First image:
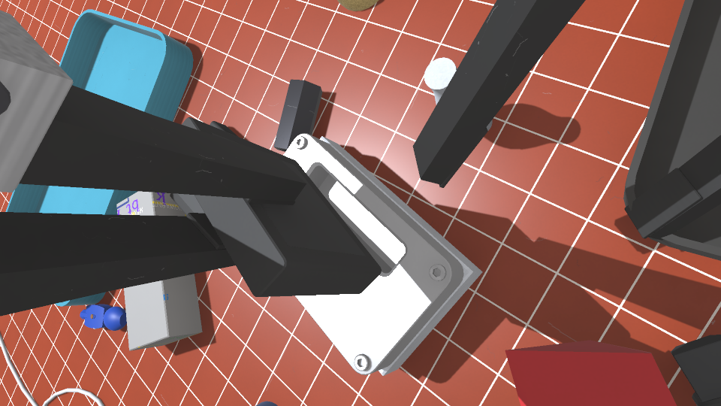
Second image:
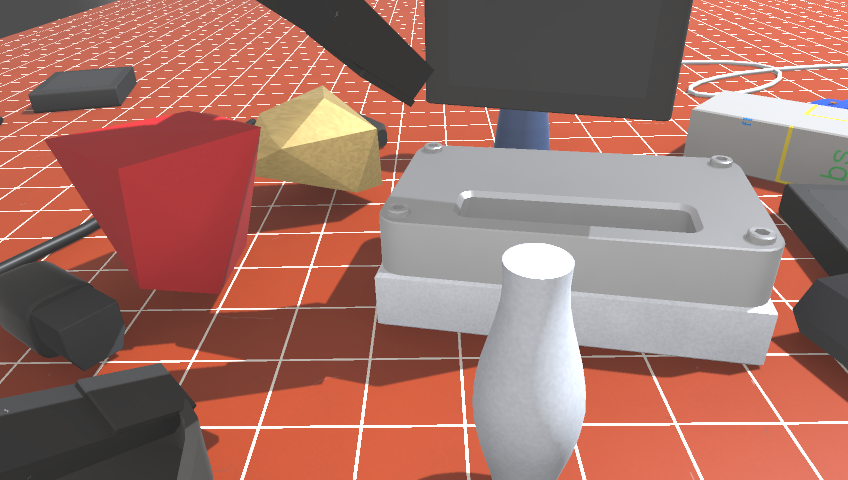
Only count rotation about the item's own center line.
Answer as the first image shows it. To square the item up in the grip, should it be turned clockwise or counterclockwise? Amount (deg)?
5° counterclockwise
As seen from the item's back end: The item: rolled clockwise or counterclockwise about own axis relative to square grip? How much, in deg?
5° clockwise
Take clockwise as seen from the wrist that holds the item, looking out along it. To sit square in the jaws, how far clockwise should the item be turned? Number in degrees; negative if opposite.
-5
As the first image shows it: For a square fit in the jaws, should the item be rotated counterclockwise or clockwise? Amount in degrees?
5° counterclockwise
